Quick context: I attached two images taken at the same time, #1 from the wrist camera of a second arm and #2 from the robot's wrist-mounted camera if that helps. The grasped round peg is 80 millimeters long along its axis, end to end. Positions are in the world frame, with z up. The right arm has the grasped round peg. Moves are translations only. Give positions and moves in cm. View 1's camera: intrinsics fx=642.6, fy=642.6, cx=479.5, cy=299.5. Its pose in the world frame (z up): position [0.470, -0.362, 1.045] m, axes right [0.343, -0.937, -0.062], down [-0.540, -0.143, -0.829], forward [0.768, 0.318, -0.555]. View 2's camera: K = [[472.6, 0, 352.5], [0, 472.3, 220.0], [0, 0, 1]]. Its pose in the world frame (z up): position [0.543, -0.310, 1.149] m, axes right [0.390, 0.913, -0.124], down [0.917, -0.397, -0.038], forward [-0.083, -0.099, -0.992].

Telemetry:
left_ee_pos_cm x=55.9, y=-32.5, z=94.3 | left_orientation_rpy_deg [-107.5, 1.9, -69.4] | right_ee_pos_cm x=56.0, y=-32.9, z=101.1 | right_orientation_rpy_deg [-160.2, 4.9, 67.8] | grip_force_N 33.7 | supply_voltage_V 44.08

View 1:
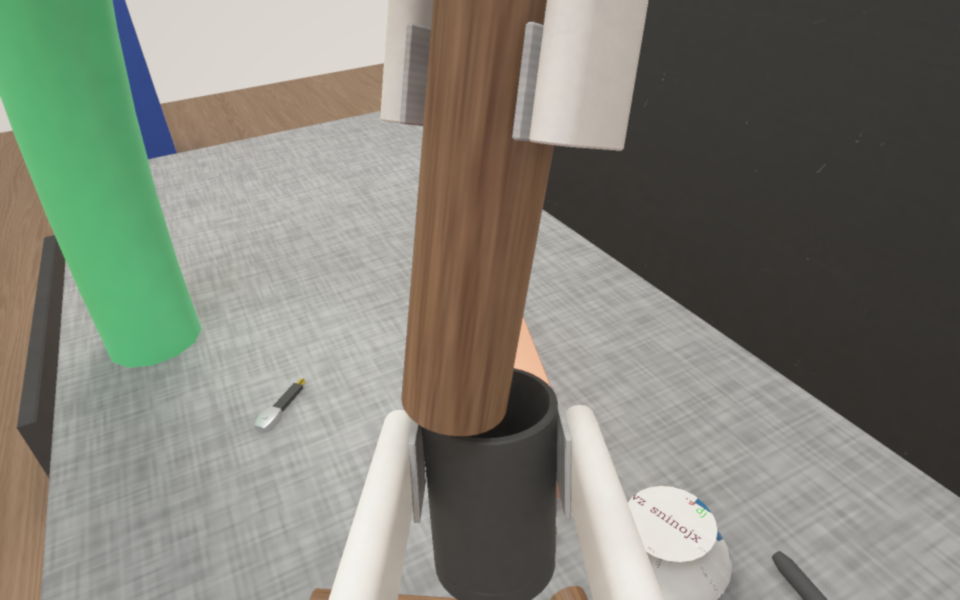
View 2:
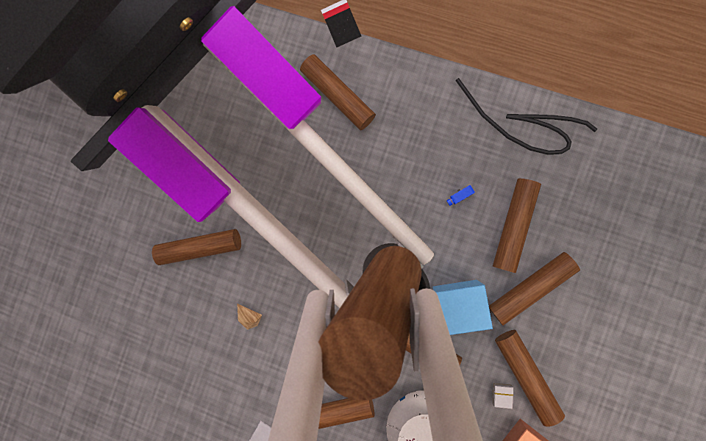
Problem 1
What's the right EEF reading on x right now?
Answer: 56.0
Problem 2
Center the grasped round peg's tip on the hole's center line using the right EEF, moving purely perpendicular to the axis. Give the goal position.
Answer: x=56.9, y=-33.3, z=101.0
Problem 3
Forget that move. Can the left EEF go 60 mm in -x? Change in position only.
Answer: x=-6.0, y=0.0, z=0.0
